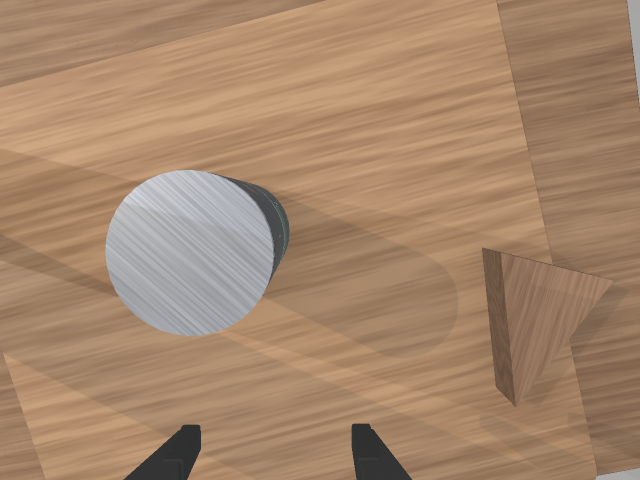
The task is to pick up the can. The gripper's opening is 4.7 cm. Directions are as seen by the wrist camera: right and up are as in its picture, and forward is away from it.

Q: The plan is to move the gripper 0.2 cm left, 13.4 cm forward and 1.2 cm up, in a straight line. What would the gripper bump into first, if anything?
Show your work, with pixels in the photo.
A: Path of the gripper's tip: [276, 436] to [294, 320]
Height above the table: 16.4 cm to 2.9 cm
Nothing is in the way.
Answer: Nothing

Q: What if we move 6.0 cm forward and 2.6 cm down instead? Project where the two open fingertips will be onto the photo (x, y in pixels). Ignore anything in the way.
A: [236, 437] and [342, 436]

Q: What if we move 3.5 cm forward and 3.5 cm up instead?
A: [225, 308] and [345, 308]

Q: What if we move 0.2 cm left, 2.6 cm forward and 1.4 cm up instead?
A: [214, 368] and [340, 368]
